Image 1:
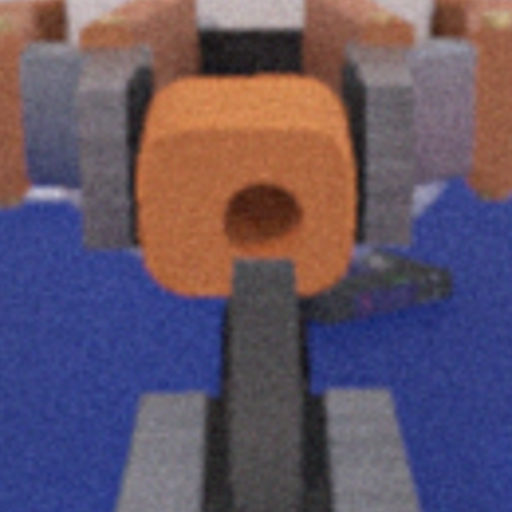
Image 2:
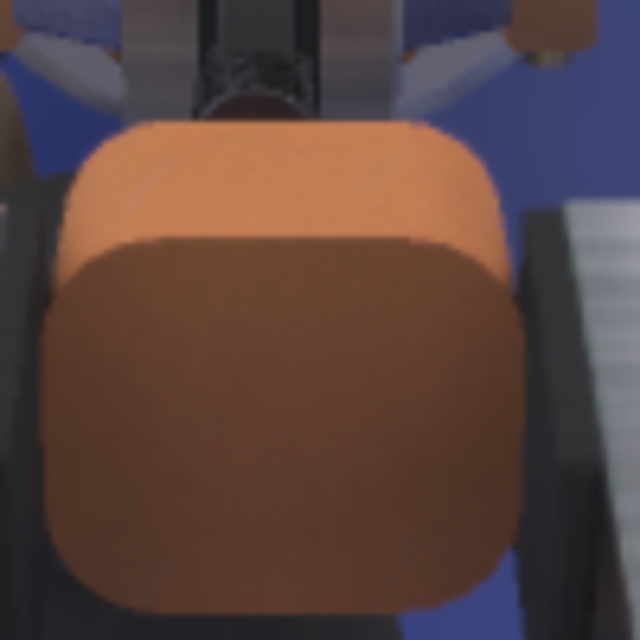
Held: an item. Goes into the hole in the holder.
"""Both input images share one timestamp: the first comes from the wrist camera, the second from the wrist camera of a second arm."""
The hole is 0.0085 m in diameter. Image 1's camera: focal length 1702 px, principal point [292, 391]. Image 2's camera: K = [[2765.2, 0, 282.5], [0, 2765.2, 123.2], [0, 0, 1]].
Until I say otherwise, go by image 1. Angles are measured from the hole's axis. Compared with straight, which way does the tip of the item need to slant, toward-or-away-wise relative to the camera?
Away from the camera
